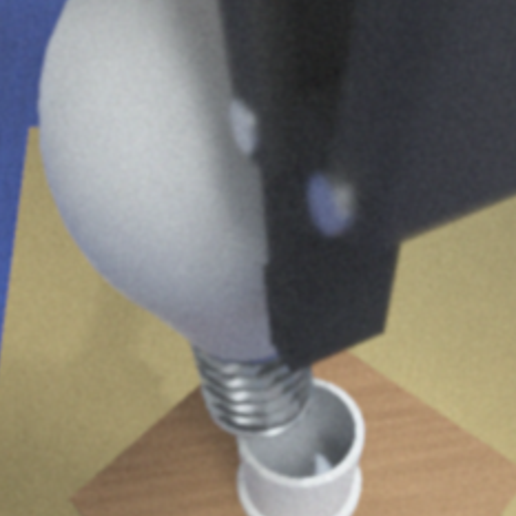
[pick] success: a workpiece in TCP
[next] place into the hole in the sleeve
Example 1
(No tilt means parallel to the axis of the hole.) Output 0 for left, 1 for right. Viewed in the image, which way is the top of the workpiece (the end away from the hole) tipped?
0

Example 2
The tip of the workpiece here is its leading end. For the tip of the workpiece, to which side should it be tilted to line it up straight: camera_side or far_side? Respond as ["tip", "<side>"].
["tip", "far_side"]

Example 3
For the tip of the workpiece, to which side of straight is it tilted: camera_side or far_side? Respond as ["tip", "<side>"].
["tip", "camera_side"]

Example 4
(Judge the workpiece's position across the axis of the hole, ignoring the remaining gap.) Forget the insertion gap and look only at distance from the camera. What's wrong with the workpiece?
Too far from the camera.

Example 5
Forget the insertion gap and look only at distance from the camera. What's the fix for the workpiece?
Move it toward the camera.

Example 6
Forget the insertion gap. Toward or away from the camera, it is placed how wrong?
Too far away from the camera

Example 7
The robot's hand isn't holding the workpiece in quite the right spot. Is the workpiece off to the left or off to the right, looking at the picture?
It's off to the left.

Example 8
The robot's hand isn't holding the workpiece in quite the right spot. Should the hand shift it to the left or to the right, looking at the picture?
It should shift it to the right.

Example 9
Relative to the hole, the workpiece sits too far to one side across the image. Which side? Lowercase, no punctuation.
left
